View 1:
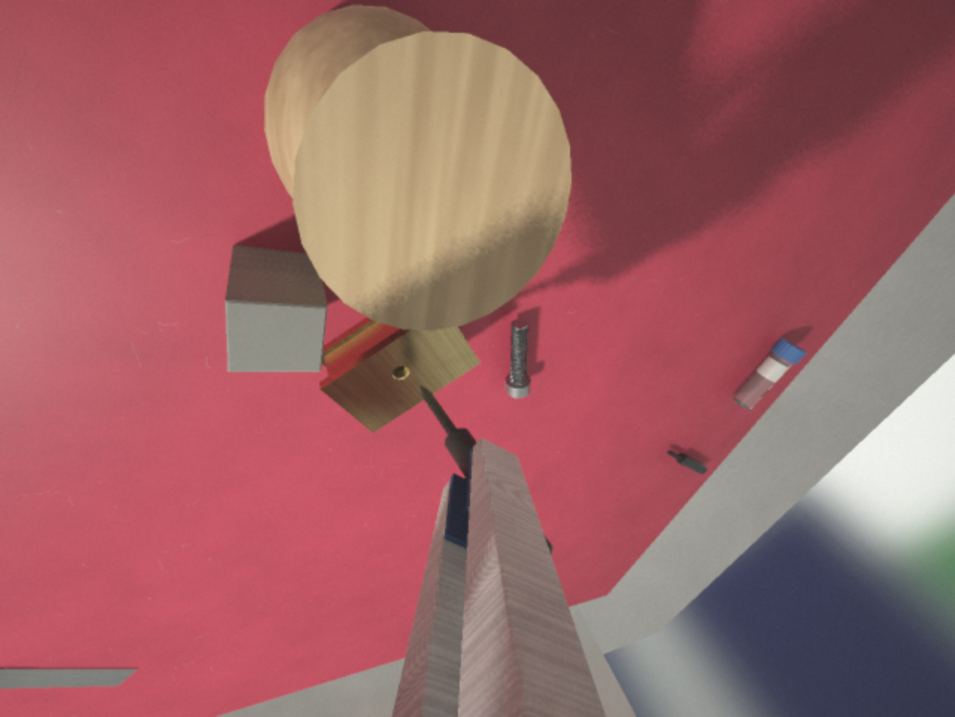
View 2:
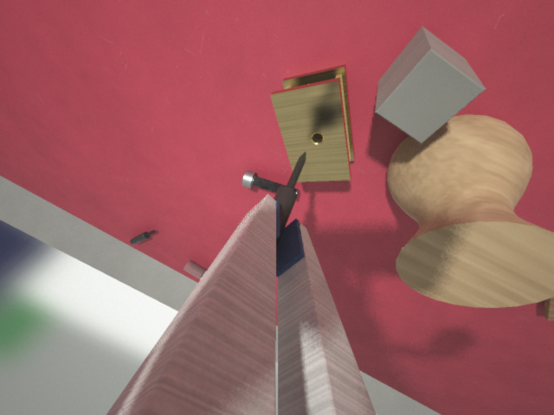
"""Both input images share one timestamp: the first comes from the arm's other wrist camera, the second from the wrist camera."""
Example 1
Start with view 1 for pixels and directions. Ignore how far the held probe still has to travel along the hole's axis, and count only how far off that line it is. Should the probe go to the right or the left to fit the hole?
It should go to the left.
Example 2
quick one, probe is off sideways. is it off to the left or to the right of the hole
to the right
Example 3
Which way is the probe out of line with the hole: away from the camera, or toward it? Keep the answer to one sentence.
It is out of line away from the camera.
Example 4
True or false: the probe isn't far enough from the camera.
False
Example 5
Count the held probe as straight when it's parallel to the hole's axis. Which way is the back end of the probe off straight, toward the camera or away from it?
Away from the camera, by 2°.
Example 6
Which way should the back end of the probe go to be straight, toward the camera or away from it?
Toward the camera, by 2°.
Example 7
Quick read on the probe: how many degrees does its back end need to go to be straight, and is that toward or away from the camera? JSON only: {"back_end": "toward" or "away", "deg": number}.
{"back_end": "toward", "deg": 2}
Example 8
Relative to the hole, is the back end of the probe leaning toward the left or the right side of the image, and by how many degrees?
Toward the right side, 8 degrees
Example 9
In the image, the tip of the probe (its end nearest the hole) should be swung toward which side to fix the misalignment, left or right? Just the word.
right
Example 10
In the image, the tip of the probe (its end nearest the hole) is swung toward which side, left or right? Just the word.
left
